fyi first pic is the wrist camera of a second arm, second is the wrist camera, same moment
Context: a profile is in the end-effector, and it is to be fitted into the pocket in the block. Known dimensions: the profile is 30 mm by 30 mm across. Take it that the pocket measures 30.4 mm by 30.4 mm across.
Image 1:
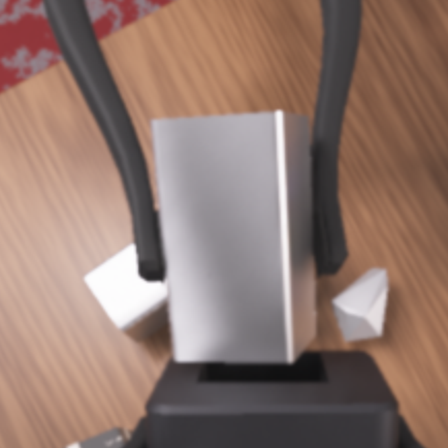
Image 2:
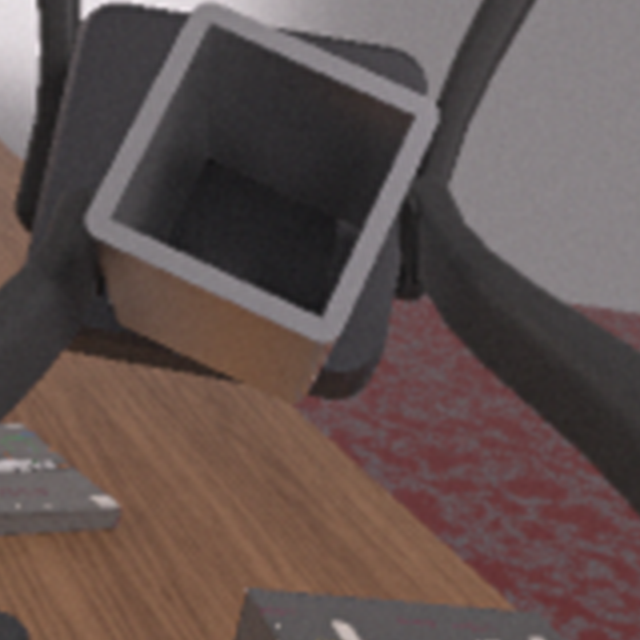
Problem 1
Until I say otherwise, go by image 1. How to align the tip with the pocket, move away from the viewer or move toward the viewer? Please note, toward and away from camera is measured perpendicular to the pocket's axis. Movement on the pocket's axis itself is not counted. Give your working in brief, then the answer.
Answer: Image 1: tip at (248, 346), pocket at (263, 366)
Image 2: tip at (249, 270), pocket at (231, 232)
Let g be the gap along the axis, d the offset away from image 1's camera, and s the offset to the right in image 1
s ≈ -3.7 mm
In image 1 it looks 5.1 mm out along the axis: 0.97 g + 0.25 d = 5.1
In image 2 it looks -5.8 mm out along the axis: 0.23 g - 0.93 d + 0.28 s = -5.8
Solving: g = 3.7 mm, d = 6.0 mm
=> Toward

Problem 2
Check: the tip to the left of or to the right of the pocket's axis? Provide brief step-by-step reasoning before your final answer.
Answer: Tip at (248, 346), pocket at (263, 366)
Gap along the axis ≈ 3.7 mm
Pushed straight in, it lands at (248, 360)
Its miss has a component of 14.8 px to the left
Scale that way ≈ 3.99 px/mm
Offset = 14.8 / 3.99 = 3.7 mm
=> Left

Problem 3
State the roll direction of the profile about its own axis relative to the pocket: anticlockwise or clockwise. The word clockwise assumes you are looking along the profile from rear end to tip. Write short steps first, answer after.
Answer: Across its tip, its midline runs from (192, 345) to (306, 346)
Matched to the pocket, that would run from (188, 349) to (307, 343)
So it's rolled about 15° clockwise
=> Clockwise

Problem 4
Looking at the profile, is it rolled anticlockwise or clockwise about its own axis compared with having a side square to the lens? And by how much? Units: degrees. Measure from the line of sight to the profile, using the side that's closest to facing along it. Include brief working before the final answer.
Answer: Across its tip, its midline runs from (192, 345) to (306, 346)
Square to the camera, that would run from (188, 349) to (307, 342)
So it's rolled about 17° clockwise
=> 17° clockwise

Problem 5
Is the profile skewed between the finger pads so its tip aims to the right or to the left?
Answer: Right

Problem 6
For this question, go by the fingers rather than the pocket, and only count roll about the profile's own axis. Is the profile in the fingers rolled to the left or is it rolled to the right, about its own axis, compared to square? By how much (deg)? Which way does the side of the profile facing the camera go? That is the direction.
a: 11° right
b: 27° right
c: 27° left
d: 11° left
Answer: c
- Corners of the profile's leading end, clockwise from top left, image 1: (170, 360), (210, 332), (317, 333), (292, 362)
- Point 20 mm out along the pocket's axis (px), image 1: (262, 285)
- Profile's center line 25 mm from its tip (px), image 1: (241, 245)
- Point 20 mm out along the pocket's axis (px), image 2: (227, 197)
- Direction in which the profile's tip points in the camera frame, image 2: [-0.04, 0.26, 0.97]
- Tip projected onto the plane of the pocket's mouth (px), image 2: (249, 275)
